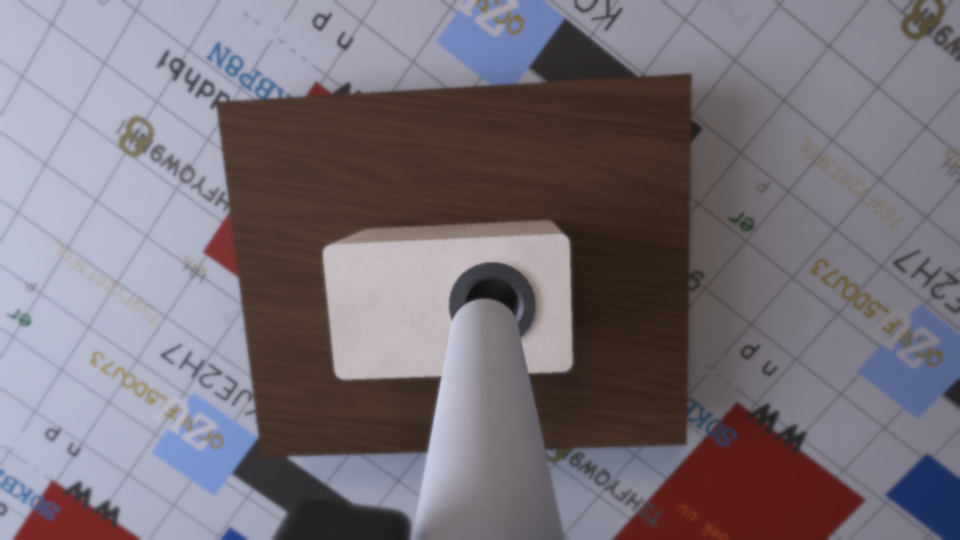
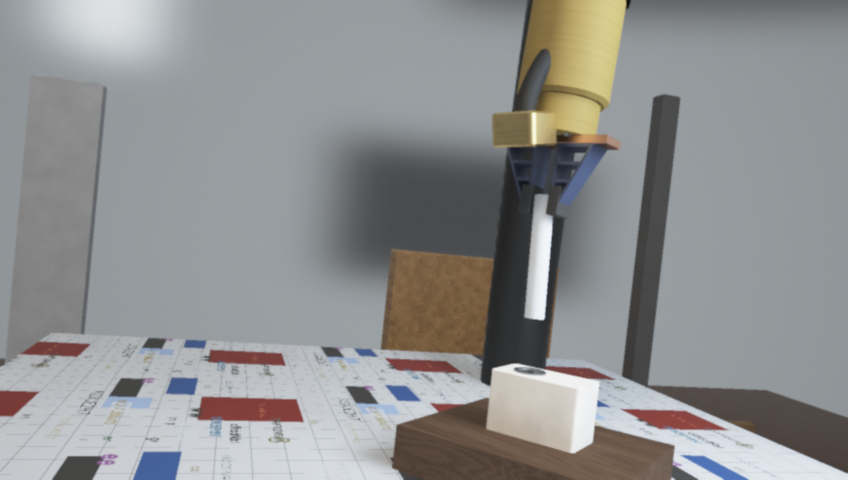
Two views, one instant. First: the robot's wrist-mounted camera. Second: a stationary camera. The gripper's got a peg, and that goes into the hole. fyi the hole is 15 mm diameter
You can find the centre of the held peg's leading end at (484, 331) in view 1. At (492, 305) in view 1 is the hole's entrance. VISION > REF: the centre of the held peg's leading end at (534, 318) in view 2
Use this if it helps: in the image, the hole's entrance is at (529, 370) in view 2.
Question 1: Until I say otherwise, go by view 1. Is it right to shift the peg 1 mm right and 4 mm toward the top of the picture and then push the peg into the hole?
Not yet. That move goes the wrong way. Tilt the peg's back end 2.2° left, pivoting on its tip. Move the peg 1 mm right and 4 mm toward the bottom of the picture. Then guide it straight in.
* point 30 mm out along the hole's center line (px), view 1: (489, 336)
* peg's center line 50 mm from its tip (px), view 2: (540, 249)
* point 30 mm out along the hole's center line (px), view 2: (534, 329)
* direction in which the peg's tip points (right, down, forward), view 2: [-0.09, 1.00, -0.01]
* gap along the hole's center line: 39 mm
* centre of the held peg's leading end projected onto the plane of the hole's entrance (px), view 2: (528, 371)
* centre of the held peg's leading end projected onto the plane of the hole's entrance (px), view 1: (489, 292)
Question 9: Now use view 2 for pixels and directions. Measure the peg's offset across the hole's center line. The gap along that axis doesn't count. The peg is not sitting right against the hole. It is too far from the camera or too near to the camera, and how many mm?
Too near to the camera, by 4 mm.
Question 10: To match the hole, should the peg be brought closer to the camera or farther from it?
Farther
